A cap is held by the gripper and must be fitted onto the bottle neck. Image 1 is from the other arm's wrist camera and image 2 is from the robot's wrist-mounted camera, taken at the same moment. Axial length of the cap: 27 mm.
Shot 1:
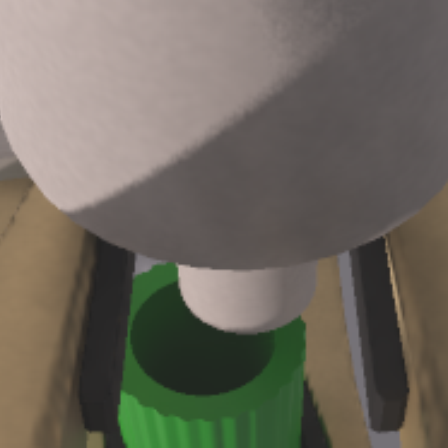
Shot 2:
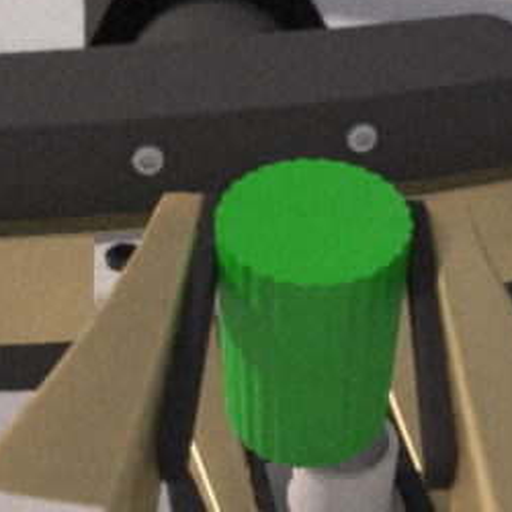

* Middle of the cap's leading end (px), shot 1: (203, 334)
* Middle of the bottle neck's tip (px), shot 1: (248, 280)
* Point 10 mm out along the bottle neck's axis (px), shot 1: (250, 344)
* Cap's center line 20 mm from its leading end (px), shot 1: (212, 431)
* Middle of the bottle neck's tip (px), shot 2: (346, 440)
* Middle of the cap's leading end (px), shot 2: (306, 404)
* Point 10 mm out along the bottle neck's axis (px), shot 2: (351, 382)
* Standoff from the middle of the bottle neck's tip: 0.0040 m
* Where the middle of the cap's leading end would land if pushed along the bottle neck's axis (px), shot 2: (306, 426)
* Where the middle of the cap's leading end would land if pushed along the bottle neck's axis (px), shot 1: (201, 308)
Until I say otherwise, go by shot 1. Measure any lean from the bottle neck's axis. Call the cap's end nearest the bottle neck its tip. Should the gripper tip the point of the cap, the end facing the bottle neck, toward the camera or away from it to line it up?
Away from it
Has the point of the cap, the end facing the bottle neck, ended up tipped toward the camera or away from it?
Toward the camera
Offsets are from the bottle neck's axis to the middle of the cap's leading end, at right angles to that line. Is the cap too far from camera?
No
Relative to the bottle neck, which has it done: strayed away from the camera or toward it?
toward
